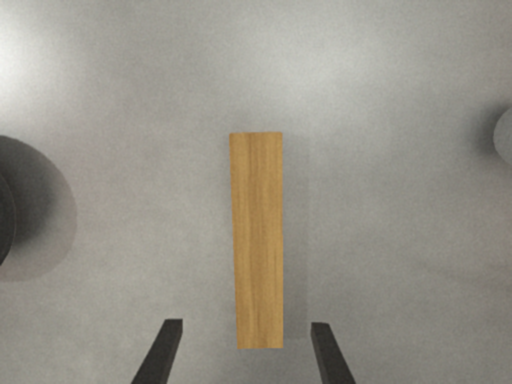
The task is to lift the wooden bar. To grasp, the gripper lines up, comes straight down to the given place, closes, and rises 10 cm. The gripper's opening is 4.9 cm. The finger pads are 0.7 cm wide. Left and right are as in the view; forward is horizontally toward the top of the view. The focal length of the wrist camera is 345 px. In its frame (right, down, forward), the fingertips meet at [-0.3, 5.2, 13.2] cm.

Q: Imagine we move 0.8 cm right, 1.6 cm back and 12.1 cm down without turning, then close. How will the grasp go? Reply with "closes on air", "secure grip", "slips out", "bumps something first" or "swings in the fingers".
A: closes on air

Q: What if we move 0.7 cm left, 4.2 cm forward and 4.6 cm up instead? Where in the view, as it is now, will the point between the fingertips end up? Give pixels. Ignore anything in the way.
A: [210, 286]
